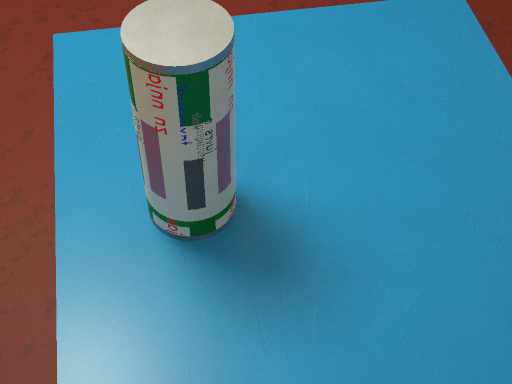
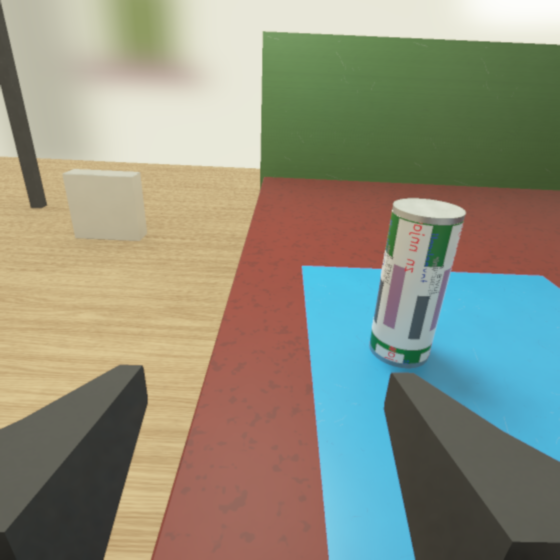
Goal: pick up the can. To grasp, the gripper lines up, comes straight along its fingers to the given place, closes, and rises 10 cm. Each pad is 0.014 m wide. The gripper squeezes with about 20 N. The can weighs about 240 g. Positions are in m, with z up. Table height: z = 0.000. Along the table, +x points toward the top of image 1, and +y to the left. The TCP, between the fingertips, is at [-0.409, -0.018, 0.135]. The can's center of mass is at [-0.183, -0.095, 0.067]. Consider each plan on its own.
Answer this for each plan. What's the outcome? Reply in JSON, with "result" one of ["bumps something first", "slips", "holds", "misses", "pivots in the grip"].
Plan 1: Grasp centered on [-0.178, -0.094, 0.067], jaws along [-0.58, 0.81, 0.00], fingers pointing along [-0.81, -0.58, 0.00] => {"result": "holds"}
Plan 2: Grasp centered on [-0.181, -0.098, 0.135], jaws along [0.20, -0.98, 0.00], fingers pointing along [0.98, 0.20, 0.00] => {"result": "holds"}
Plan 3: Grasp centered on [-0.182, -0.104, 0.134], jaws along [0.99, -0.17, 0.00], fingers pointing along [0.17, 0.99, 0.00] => {"result": "holds"}
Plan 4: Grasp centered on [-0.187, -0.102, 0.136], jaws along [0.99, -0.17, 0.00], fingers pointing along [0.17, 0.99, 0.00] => {"result": "holds"}
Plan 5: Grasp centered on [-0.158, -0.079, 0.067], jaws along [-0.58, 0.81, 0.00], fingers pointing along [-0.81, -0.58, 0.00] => {"result": "misses"}
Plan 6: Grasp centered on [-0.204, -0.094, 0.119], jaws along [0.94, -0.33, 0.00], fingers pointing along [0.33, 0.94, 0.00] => {"result": "bumps something first"}
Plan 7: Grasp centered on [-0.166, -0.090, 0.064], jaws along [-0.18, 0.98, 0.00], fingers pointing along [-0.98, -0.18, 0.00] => {"result": "slips"}
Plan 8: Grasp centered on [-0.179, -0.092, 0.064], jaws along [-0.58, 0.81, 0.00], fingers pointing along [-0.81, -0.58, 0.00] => {"result": "holds"}
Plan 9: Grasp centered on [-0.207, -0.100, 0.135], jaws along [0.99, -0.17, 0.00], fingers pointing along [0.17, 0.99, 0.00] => {"result": "bumps something first"}
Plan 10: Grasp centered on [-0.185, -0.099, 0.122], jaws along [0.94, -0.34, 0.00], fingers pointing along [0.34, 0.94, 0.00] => {"result": "holds"}
